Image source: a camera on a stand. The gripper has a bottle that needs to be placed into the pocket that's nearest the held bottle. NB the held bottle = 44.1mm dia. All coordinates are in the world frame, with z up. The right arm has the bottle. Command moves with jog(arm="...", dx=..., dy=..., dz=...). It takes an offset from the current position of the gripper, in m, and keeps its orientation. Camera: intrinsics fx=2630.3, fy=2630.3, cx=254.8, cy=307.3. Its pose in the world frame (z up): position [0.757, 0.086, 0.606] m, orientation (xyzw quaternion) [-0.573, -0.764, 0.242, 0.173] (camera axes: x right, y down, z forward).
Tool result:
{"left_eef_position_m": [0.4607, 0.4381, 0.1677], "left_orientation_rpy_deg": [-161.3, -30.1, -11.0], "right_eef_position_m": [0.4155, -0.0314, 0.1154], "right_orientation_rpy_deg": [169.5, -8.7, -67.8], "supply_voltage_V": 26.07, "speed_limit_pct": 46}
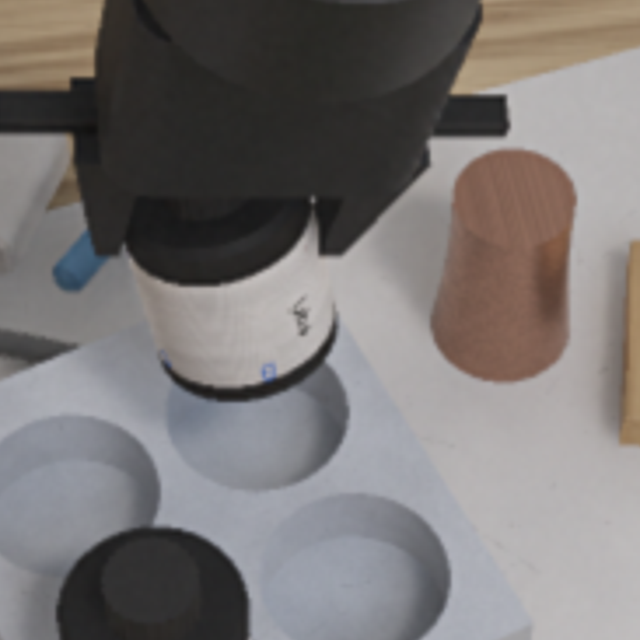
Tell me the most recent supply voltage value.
26.07 V
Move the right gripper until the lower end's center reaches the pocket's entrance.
jog(arm="right", dx=-0.0003, dy=0.0015, dz=-0.0322)
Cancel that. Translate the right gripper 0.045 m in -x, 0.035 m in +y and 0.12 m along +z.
jog(arm="right", dx=-0.0450, dy=0.0350, dz=0.1200)
